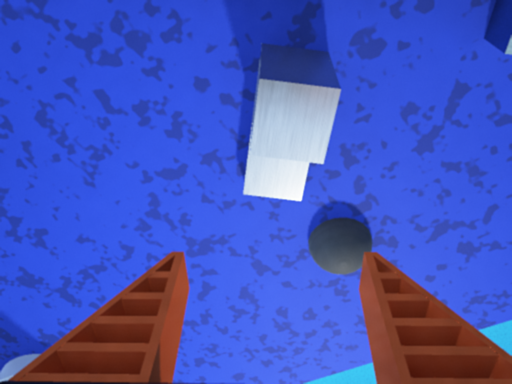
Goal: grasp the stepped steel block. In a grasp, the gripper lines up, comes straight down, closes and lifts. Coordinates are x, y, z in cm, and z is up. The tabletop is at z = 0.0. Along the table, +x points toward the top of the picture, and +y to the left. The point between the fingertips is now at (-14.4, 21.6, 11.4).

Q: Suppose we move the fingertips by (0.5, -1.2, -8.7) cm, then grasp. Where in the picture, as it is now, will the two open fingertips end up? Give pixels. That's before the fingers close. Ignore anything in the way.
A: (242, 124) and (357, 123)

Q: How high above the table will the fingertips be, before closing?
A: 2.6 cm

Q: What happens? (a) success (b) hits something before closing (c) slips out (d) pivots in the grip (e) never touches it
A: a

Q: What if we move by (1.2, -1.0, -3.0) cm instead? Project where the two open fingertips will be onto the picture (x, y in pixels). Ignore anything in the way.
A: (227, 181) and (380, 181)

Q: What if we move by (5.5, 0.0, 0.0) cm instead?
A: (165, 91) and (394, 88)
